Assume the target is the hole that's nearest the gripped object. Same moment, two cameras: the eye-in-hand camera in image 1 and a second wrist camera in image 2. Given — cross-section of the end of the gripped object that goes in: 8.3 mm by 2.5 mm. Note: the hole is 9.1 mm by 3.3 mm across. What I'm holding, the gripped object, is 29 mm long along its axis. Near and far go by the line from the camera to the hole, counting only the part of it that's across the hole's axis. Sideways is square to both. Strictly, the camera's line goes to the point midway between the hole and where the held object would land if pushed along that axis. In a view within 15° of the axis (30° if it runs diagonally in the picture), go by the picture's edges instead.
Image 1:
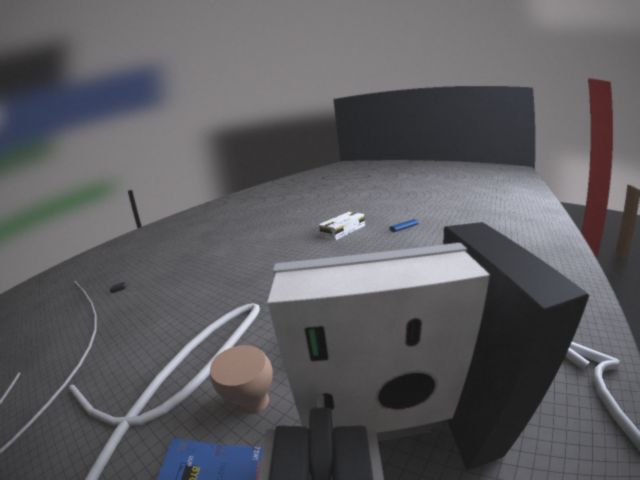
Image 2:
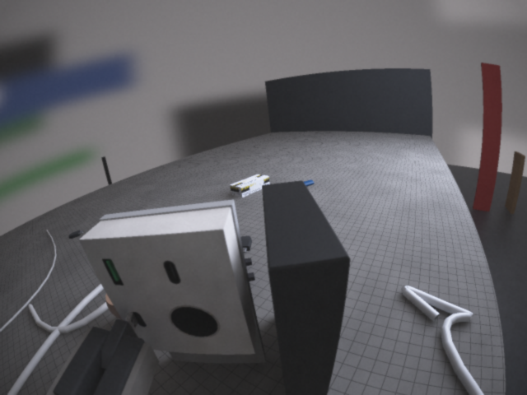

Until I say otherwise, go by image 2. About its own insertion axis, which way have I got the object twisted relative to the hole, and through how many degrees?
Clockwise, through 7 degrees.
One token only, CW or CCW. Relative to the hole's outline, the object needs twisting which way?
CCW
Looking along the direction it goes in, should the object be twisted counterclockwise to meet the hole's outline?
Yes.
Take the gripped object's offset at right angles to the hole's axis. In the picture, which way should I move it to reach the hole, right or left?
right
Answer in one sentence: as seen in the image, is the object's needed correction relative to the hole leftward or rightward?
Its needed correction is rightward.
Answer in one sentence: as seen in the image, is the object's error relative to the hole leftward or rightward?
Its error is leftward.
